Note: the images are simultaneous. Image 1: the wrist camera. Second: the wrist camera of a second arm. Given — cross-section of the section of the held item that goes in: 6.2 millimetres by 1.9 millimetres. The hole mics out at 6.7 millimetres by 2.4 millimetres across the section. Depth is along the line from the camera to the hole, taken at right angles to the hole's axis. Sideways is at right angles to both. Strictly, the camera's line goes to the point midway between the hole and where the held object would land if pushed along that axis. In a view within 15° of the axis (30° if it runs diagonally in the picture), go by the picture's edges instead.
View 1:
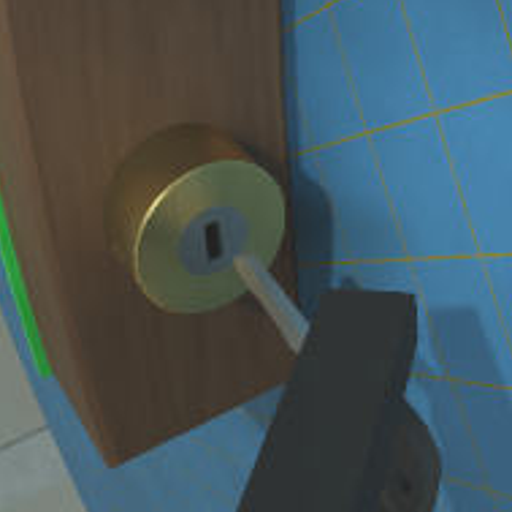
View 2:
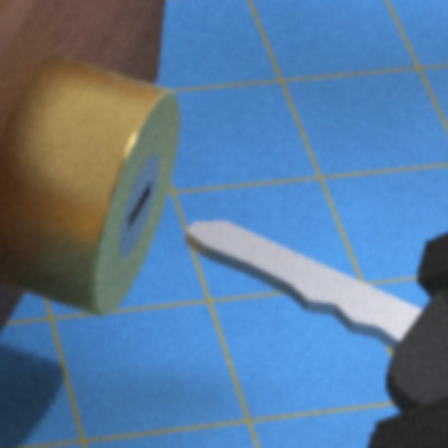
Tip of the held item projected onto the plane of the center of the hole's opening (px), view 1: [221, 238]
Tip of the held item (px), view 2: [189, 232]

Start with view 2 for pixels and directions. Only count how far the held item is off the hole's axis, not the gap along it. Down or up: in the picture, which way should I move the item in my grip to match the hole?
up

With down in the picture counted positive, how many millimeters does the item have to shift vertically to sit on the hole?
-1.1 mm
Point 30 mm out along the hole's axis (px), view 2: [392, 286]
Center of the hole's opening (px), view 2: [139, 205]

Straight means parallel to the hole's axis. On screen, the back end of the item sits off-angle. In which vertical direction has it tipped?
Down
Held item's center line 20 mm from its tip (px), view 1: [309, 349]
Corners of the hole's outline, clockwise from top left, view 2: [150, 179], [149, 195], [127, 232], [128, 216]
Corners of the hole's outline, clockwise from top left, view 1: [203, 225], [218, 220], [222, 255], [209, 261]

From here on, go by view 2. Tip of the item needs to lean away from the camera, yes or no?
No
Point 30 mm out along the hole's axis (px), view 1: [313, 352]
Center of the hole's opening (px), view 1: [213, 240]

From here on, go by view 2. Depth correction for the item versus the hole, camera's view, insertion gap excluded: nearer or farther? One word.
nearer

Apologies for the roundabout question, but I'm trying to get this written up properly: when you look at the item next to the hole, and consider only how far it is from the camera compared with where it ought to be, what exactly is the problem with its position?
It's too far from the camera
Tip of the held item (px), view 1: [240, 258]
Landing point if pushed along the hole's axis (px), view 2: [137, 215]
